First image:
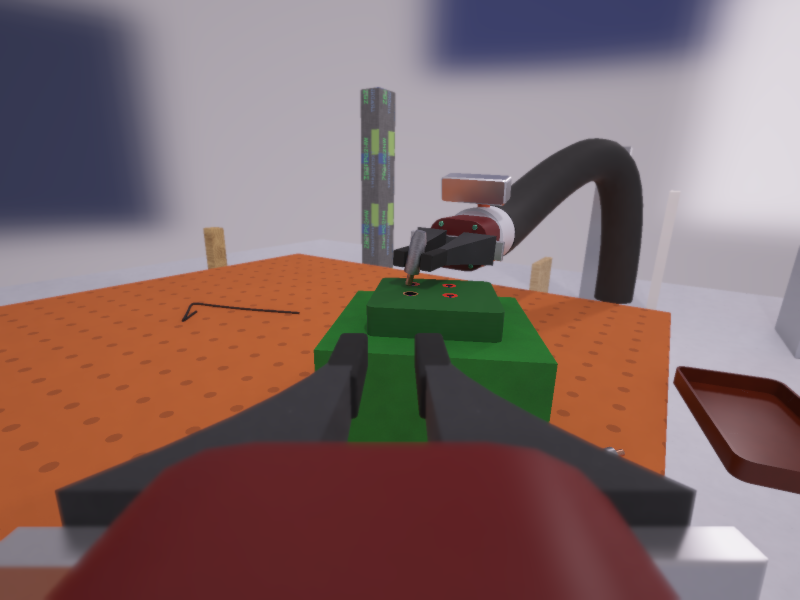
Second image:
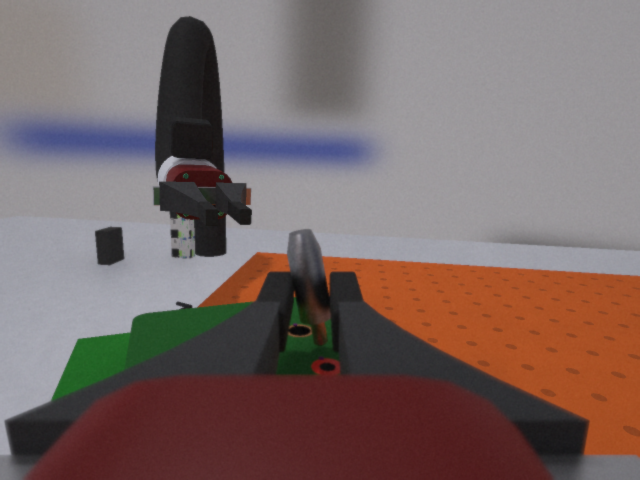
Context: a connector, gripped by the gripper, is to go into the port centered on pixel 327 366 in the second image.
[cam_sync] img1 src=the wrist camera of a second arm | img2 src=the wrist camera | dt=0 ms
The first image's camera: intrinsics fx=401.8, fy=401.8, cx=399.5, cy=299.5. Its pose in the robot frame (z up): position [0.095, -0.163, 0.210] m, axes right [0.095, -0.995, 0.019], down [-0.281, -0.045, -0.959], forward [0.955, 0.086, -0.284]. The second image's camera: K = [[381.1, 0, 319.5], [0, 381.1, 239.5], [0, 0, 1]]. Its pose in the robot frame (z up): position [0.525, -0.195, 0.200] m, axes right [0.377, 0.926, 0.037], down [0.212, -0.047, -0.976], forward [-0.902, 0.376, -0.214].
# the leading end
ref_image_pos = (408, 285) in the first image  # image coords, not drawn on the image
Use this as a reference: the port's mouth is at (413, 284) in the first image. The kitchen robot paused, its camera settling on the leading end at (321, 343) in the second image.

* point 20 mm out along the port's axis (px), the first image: (413, 260)
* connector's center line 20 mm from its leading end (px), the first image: (414, 261)
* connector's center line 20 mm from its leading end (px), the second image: (312, 294)
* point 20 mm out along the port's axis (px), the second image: (329, 313)
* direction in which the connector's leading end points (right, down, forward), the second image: [0.17, 0.96, 0.22]
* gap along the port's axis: 0.0021 m
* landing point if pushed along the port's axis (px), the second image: (321, 348)
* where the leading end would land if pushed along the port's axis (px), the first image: (408, 287)
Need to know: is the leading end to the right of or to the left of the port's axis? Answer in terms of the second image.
left
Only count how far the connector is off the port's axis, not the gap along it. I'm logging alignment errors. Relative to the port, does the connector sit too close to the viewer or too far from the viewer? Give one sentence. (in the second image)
It sits too far from the viewer.
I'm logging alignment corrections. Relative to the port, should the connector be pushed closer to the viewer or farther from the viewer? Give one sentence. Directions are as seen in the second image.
It should be pushed closer to the viewer.
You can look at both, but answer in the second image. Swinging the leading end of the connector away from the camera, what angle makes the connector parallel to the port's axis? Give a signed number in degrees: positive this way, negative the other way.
-1
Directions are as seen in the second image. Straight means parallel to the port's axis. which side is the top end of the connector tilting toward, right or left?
left
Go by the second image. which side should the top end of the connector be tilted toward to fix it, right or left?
right
